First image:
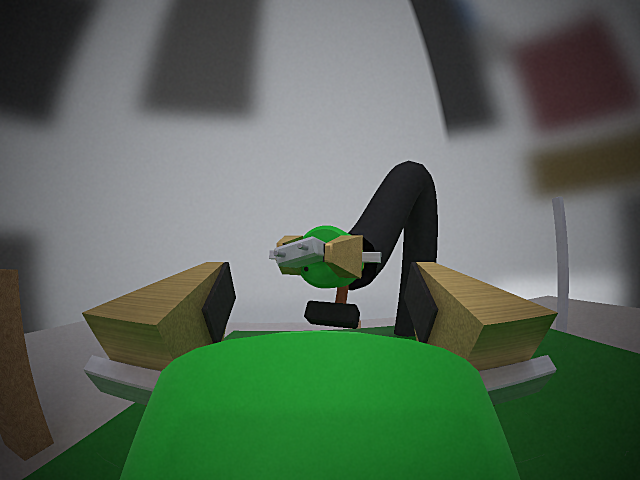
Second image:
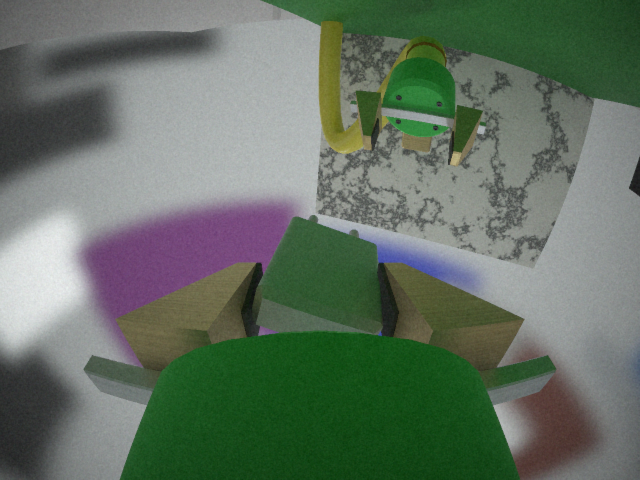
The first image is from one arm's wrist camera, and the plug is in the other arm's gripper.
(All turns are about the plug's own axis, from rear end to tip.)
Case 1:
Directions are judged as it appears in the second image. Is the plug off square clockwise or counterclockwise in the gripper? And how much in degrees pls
18 degrees clockwise
